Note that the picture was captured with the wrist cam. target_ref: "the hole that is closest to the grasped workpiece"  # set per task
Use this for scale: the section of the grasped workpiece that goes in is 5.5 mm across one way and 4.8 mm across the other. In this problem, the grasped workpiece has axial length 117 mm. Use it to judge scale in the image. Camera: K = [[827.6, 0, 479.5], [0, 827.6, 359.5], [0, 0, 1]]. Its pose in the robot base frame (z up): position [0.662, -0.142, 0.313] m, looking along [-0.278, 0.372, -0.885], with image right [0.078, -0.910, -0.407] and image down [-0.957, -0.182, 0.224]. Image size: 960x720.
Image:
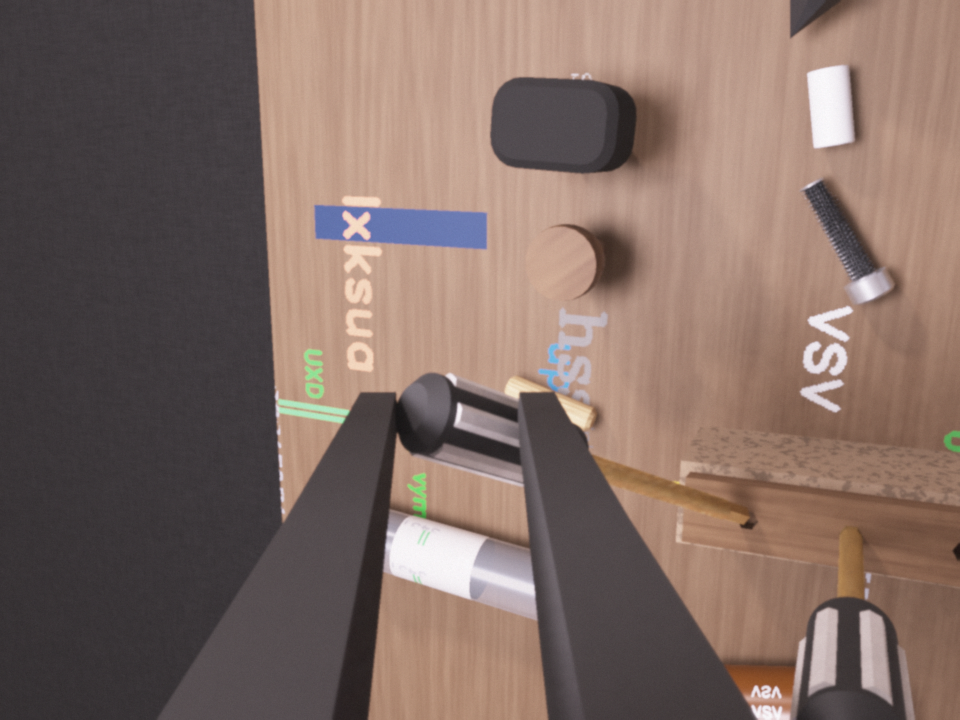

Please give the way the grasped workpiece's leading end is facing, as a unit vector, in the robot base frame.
[-0.39, -0.49, -0.78]
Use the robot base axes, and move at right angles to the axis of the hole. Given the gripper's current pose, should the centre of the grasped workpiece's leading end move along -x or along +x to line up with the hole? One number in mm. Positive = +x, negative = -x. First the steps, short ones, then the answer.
Move right ≈ 1.8 mm, along [-0.19, -0.98, 0.04]
Move to the far side ≈ 1.4 mm, along [-0.97, 0.20, 0.13]
x: 1.8 × -0.19 + 1.4 × -0.97 = -1.7 mm
So: -1.7
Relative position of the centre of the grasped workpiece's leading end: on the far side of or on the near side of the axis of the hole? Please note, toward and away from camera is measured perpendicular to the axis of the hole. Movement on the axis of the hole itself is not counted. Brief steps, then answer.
Leading end at [741, 515], hole at [747, 520]
Gap along the axis ≈ 2.5 mm
Pushed straight in, it lands at [742, 512]
Its miss has a component of 4.9 px to the near side
Scale that way ≈ 3.42 px/mm
Offset = 4.9 / 3.42 = 1.4 mm
So: near side
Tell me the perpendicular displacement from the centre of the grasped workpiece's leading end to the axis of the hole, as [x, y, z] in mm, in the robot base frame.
[-1.8, -1.5, 0.3]
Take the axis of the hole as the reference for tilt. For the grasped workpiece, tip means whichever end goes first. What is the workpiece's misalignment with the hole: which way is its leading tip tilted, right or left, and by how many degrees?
Right, 31 degrees
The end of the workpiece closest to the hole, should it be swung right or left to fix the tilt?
It should be swung left.
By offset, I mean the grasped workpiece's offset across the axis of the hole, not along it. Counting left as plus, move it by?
-1.8 mm
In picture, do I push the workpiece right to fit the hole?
Yes
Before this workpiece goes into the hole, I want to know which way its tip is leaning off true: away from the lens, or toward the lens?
Away from the lens
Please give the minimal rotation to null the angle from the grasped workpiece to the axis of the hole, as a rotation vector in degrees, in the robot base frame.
[29, -17, -4]
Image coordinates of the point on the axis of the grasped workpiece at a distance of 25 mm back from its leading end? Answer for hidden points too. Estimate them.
[690, 498]
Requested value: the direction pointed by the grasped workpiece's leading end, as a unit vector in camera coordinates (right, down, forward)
[0.73, 0.29, 0.62]
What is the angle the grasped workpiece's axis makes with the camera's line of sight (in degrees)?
32
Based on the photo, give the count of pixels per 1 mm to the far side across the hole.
3.4
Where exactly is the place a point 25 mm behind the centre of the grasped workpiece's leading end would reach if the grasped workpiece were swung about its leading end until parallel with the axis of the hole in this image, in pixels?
[729, 541]
